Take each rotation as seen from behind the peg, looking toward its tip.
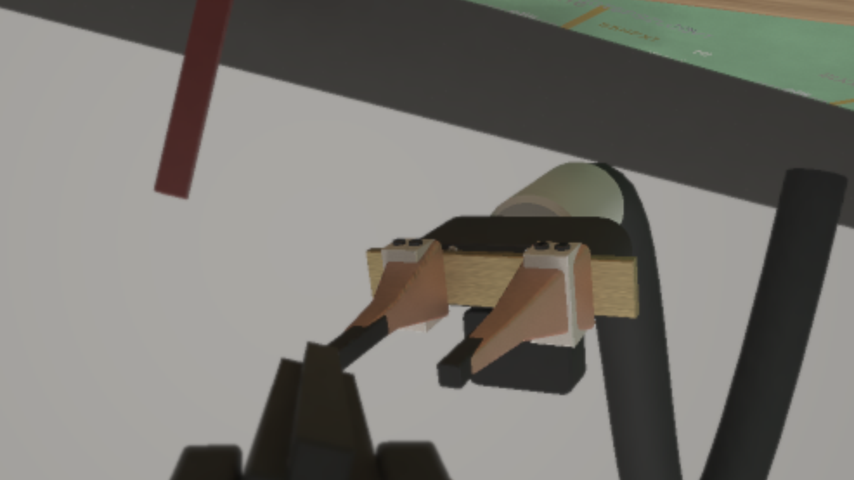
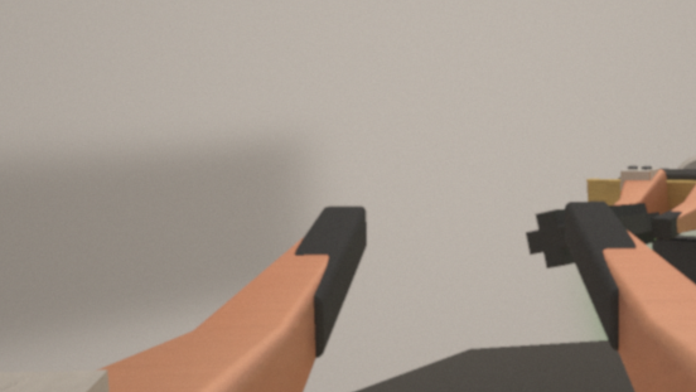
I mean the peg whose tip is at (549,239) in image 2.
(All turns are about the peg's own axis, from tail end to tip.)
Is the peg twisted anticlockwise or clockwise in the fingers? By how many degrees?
clockwise, 14 deg

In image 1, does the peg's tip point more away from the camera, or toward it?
away
